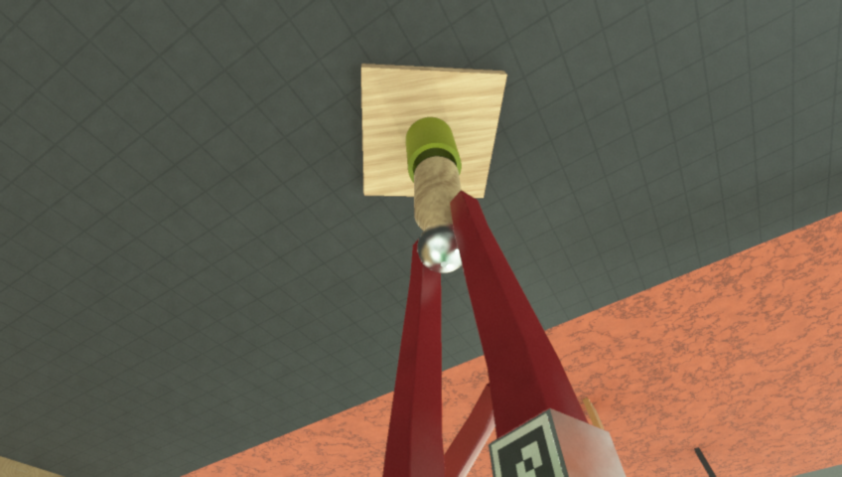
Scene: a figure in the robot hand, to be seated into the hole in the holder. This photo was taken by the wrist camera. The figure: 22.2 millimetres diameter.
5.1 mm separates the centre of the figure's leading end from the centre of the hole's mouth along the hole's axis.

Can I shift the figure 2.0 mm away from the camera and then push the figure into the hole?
Not yet. That move goes the wrong way. Tilt the figure's rear end 2.9° right, pivoting on its leading end. Move the figure 2.0 mm toward the camera. Then slide it straight in.
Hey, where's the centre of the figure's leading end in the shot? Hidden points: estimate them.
[436, 176]
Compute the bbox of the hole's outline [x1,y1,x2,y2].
[412, 147, 456, 187]
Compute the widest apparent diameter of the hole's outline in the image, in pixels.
44 px
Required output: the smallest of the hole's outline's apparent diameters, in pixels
39 px
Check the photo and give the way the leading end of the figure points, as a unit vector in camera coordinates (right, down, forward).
[-0.01, -0.62, 0.78]
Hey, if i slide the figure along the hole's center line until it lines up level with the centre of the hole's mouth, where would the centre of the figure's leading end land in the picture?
[435, 171]
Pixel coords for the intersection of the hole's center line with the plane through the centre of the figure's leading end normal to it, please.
[435, 173]
